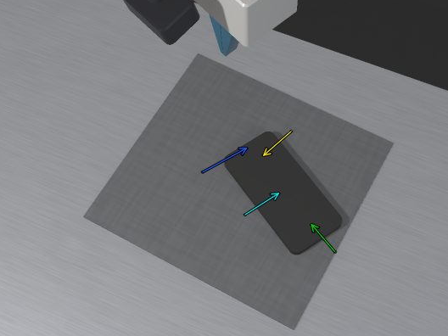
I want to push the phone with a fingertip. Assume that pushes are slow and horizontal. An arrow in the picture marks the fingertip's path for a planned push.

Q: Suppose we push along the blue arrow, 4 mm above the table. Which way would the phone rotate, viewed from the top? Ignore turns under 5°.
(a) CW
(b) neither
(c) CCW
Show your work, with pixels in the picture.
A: The push goes from (202, 172) to (246, 148).
In the picture, it goes mostly right.
The center of mass is at (281, 191).
The push's line passes above the center of mass.
Pushing right, above the center of mass, turns it clockwise.
Answer: a
